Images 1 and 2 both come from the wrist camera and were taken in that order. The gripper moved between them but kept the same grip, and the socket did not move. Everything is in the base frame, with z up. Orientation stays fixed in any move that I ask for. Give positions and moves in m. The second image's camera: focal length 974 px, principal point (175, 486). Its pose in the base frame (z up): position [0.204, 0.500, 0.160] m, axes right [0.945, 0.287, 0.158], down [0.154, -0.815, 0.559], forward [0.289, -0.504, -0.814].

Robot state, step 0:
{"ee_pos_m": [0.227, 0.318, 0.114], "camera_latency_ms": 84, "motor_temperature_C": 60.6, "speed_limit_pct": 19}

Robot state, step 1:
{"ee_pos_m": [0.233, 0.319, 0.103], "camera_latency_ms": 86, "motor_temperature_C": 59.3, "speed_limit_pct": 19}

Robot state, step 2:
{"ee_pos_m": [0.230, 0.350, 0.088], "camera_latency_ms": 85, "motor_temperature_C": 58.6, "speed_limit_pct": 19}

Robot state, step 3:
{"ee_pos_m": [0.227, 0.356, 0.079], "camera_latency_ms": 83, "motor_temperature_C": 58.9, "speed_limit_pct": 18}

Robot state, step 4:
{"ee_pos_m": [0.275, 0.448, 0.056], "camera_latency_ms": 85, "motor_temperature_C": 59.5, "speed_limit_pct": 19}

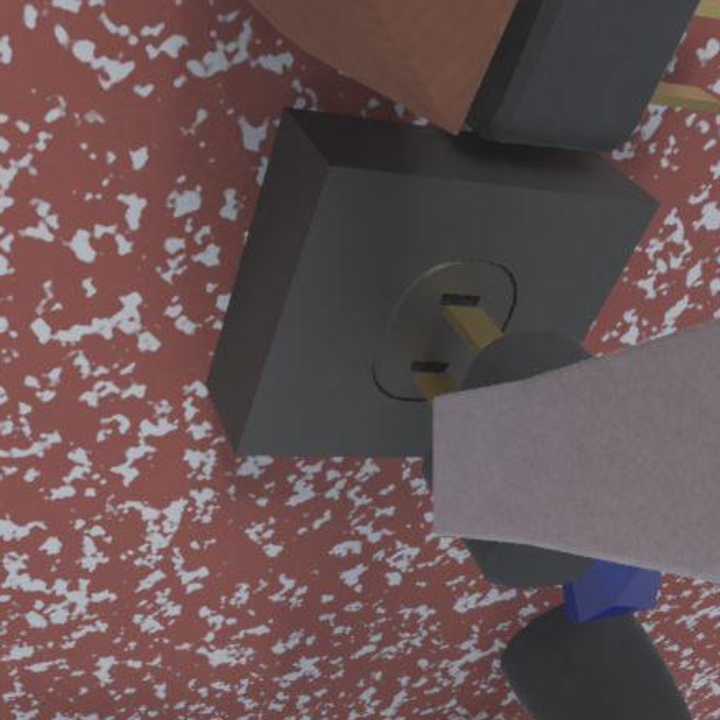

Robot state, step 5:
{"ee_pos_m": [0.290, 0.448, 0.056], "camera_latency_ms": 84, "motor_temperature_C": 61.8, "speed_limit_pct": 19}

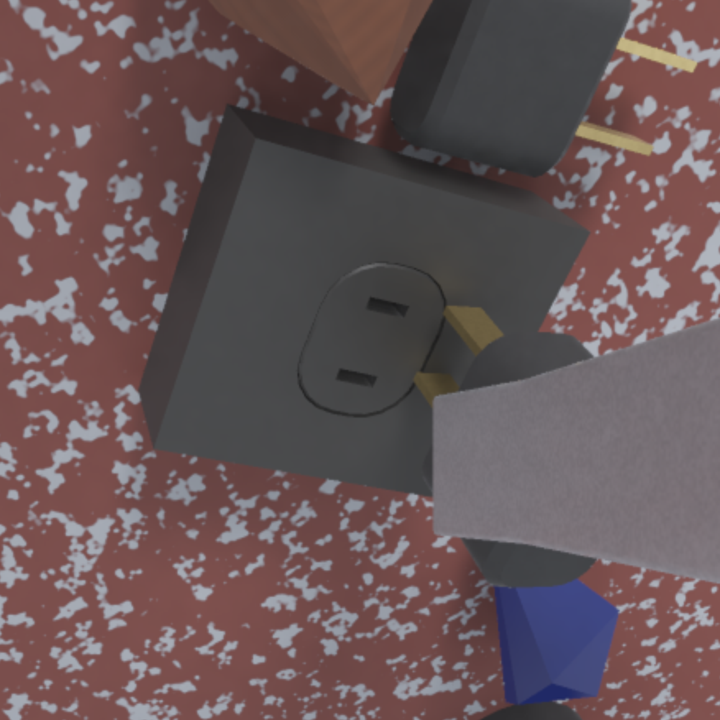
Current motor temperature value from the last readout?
61.8 C
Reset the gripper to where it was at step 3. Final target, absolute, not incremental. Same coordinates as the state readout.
[0.227, 0.356, 0.079]
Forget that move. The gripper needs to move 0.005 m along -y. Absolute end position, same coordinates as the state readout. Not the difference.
[0.290, 0.443, 0.056]
